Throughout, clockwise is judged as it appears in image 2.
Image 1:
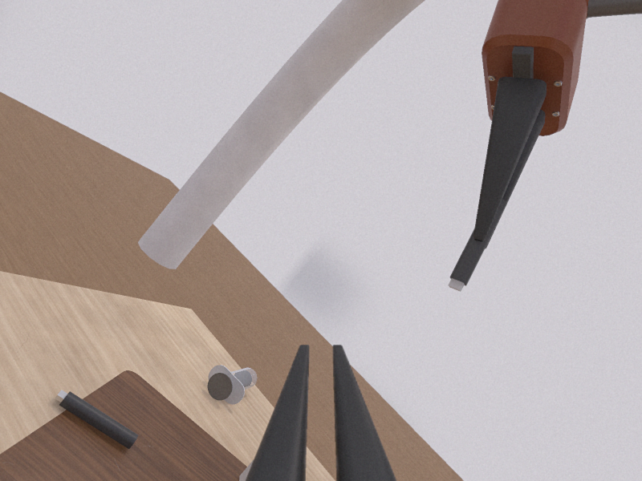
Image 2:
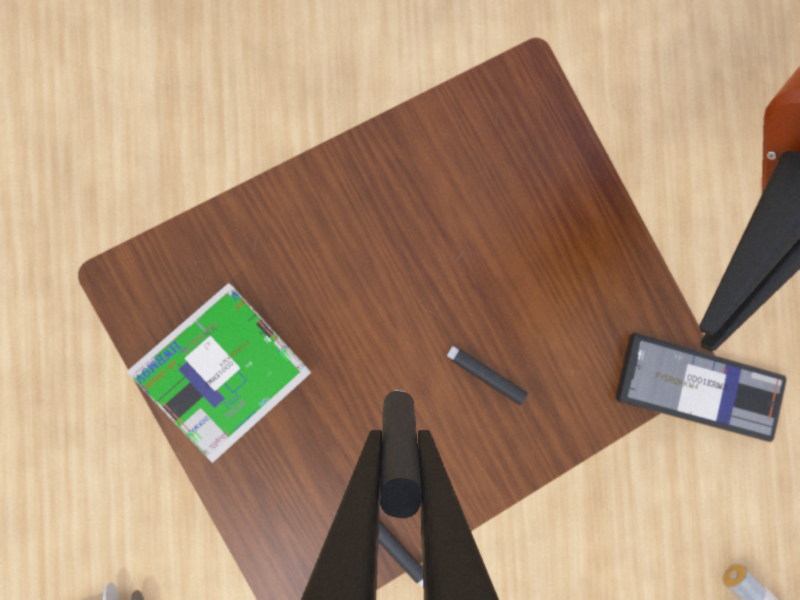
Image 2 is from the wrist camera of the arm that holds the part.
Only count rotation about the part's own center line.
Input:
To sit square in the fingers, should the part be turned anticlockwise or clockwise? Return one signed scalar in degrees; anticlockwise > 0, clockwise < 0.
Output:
9
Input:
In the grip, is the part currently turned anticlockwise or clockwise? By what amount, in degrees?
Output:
9 degrees clockwise
